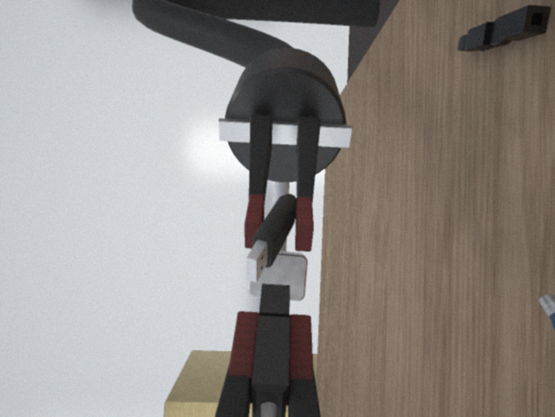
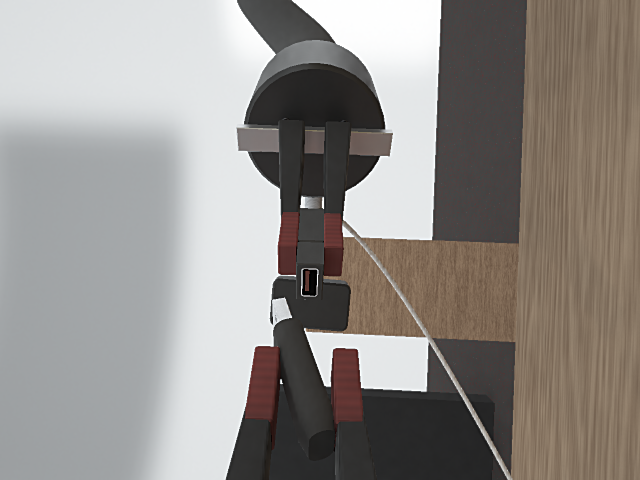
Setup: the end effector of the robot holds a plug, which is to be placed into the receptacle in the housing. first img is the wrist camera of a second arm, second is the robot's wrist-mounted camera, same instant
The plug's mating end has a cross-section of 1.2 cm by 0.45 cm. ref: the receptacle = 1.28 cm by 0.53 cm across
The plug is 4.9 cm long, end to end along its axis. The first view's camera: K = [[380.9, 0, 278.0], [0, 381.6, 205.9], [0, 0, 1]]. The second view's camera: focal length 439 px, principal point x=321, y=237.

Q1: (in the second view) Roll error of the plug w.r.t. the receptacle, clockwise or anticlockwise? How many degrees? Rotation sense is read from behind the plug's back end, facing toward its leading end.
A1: 0°
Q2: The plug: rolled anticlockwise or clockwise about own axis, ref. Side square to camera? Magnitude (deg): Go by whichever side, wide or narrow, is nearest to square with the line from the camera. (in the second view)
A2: 11° clockwise
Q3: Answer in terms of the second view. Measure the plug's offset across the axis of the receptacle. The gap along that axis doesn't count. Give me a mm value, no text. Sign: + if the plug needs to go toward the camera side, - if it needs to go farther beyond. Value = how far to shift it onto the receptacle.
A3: 1
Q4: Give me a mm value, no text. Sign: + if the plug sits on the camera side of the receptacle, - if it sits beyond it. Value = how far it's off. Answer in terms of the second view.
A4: -1
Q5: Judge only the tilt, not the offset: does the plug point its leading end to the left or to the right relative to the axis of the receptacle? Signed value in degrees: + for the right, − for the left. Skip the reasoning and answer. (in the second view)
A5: -17
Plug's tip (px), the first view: x=251, y=270
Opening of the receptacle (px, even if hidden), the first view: x=275, y=300
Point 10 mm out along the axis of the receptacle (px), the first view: x=276, y=280
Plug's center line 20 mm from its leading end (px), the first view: x=269, y=240
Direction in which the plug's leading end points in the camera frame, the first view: [-0.33, 0.52, -0.79]
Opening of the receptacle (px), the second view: x=309, y=282
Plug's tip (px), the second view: x=279, y=311
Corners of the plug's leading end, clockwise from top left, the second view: x=271, y=299, x=285, y=296, x=285, y=322, x=272, y=324
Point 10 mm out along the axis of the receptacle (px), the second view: x=308, y=302
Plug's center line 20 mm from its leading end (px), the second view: x=293, y=357
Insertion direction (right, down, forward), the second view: [0.00, -0.58, 0.81]
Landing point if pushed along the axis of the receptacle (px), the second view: x=282, y=283
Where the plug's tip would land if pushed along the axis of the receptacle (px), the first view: x=247, y=297
